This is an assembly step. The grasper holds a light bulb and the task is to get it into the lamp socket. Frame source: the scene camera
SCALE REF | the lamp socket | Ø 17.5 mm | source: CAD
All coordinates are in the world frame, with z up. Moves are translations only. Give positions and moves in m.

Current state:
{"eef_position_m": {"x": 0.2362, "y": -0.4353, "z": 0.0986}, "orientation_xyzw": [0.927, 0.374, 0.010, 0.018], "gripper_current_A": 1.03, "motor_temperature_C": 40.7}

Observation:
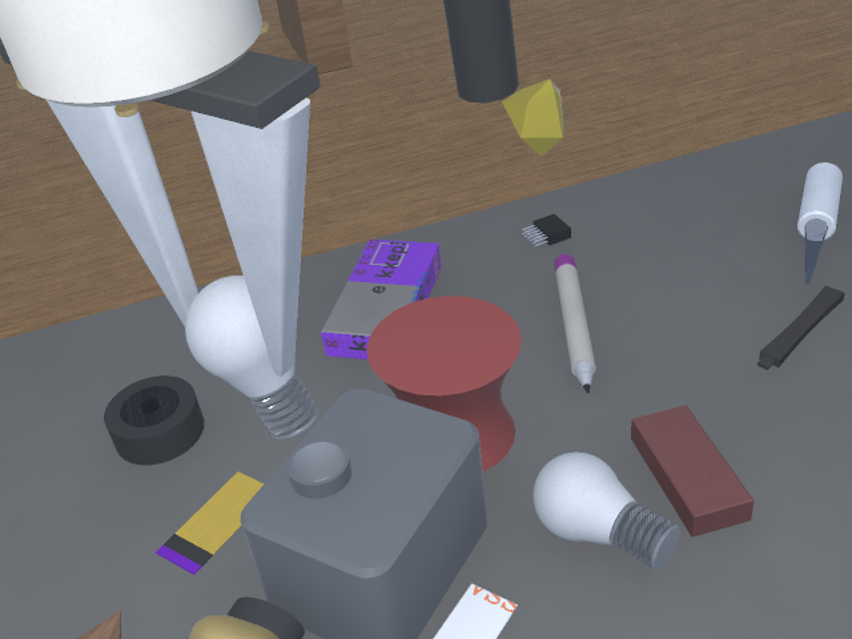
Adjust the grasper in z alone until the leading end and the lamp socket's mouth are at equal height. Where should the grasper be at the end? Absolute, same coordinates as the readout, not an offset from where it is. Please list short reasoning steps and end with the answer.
Now at {"x": 0.2362, "y": -0.4353, "z": 0.0986}
Move by {"x": 0.0000, "y": 0.0000, "z": -0.0198}
x: 0.2362 + 0.0000 = 0.2362
y: -0.4353 + 0.0000 = -0.4353
z: 0.0986 - 0.0198 = 0.0788
Final answer: {"x": 0.2362, "y": -0.4353, "z": 0.0788}
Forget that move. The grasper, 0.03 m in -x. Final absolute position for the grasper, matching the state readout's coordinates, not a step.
{"x": 0.2062, "y": -0.4353, "z": 0.0986}
